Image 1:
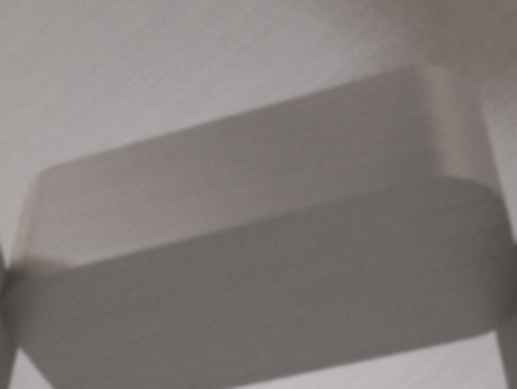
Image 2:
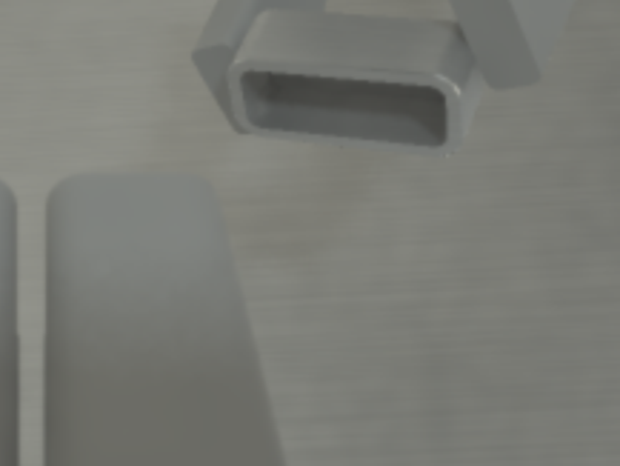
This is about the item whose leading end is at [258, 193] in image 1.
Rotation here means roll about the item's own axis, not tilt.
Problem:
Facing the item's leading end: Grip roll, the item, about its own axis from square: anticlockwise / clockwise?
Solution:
clockwise
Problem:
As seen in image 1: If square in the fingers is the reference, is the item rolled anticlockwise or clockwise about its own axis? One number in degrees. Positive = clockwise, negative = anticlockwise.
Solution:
-19
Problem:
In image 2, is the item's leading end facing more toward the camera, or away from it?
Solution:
toward
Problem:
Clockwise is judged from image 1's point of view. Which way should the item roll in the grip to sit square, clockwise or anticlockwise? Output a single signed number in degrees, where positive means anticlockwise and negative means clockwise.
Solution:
-19
